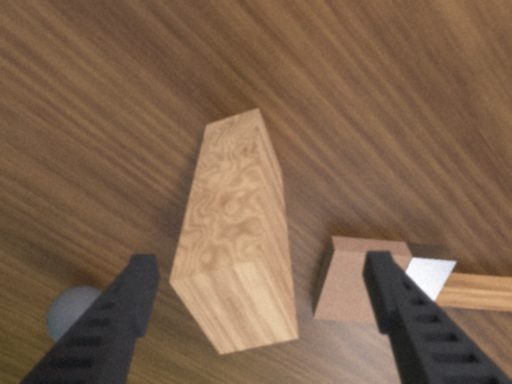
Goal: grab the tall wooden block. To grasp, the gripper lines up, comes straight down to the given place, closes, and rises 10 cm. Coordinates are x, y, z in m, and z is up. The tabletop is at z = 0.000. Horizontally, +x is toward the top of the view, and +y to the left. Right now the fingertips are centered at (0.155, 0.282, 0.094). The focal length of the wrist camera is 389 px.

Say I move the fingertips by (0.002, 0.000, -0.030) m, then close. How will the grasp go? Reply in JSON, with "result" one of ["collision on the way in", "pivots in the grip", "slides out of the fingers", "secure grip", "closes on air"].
{"result": "secure grip"}

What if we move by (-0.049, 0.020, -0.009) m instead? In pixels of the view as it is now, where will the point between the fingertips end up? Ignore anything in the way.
(206, 339)

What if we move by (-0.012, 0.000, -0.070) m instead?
(258, 171)

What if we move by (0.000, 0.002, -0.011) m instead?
(252, 239)

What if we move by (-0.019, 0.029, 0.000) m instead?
(168, 308)

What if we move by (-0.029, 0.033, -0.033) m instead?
(174, 254)

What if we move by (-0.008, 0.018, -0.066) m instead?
(216, 167)

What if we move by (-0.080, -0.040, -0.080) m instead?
(328, 261)
